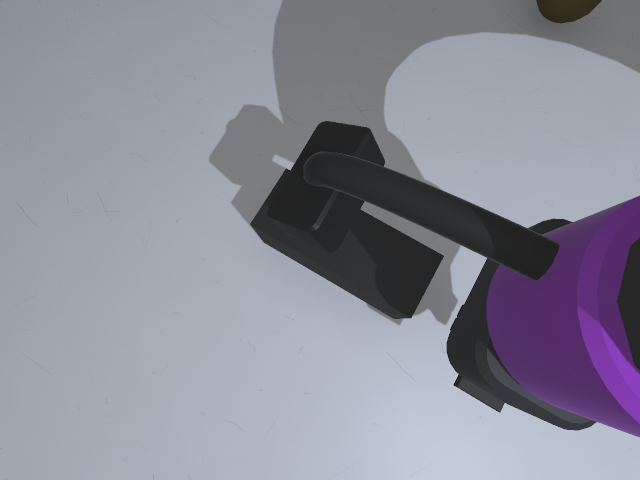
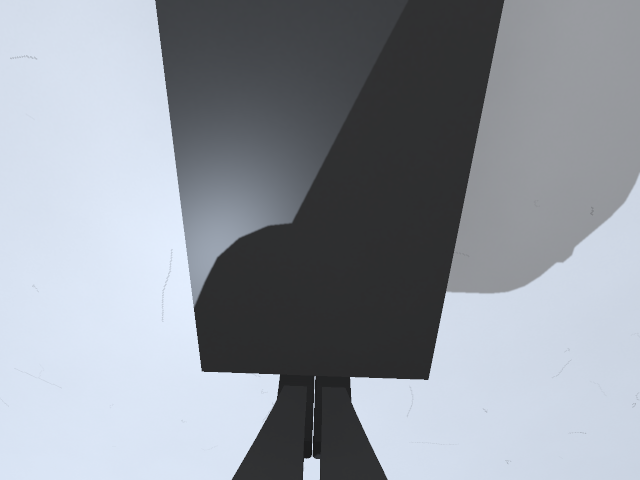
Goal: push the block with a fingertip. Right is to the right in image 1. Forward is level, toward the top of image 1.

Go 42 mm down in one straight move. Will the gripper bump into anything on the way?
Yes
